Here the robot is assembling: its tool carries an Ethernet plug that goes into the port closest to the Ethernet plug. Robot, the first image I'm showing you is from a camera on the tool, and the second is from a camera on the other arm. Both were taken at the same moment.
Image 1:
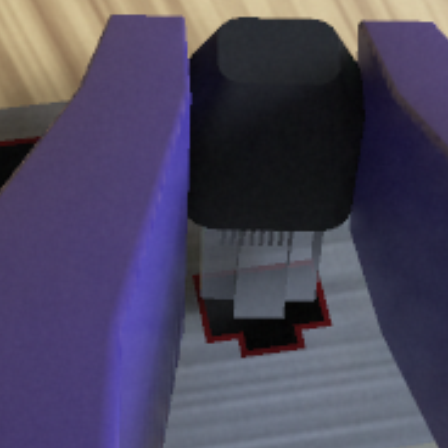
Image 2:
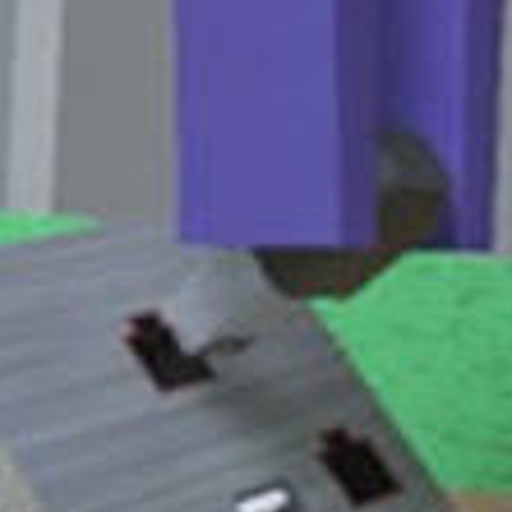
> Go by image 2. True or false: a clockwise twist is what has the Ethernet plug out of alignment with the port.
True
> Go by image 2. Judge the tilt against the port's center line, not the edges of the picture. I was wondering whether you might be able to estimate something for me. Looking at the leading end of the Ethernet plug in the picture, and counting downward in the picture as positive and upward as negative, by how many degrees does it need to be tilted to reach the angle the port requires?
+2.4°
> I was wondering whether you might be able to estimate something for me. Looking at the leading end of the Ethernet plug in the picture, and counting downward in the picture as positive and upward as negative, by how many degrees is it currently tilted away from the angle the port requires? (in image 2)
-2.4°
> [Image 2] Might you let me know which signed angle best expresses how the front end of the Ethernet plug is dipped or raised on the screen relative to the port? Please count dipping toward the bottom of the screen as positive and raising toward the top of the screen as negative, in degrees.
-2.4°
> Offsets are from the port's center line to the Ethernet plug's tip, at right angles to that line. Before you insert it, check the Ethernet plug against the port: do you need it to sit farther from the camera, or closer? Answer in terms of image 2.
Closer
